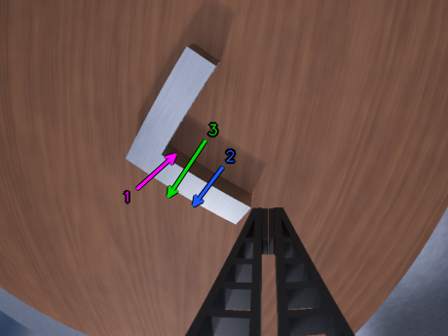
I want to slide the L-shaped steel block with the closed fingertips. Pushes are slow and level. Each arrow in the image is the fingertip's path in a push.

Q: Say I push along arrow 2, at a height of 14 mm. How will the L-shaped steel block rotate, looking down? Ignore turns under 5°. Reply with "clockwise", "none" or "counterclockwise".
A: clockwise

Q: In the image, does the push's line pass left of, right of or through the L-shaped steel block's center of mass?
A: Right of it

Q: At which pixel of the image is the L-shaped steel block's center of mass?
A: [183, 147]

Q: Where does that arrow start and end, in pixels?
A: From [222, 167] to [194, 204]
